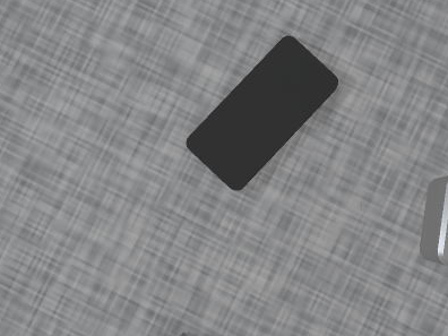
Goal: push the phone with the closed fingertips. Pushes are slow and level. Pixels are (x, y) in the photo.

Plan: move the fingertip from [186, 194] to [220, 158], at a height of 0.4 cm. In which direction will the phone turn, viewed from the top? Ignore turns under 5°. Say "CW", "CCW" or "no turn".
no turn
